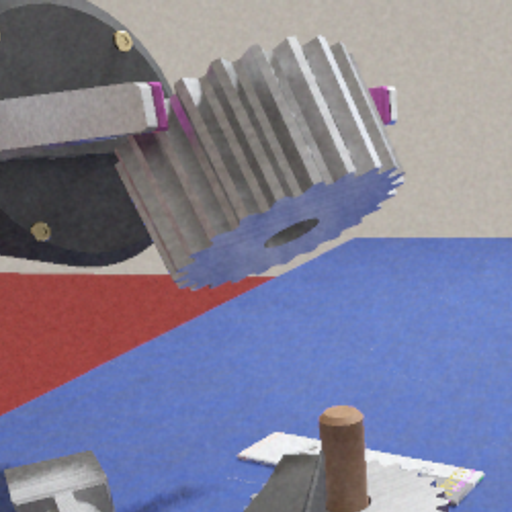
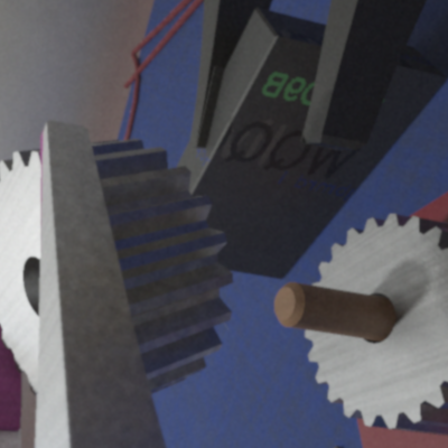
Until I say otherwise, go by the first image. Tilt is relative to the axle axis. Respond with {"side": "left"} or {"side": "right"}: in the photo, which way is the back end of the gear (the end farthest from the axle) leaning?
{"side": "left"}
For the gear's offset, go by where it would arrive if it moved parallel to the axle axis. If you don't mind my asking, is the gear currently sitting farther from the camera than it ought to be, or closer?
closer
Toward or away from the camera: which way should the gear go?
Away from the camera
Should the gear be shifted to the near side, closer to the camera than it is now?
No
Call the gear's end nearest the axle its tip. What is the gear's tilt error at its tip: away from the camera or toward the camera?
The tip is off by 19.9° toward the camera.
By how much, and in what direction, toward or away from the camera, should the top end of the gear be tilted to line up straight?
19.9° toward the camera
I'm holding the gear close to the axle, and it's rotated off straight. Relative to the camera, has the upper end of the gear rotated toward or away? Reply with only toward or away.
away
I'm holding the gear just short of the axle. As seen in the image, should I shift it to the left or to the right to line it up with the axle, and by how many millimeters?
To the right, 7.3 mm
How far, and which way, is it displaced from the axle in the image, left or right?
7.3 mm left
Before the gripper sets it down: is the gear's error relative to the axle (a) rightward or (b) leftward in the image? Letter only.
b
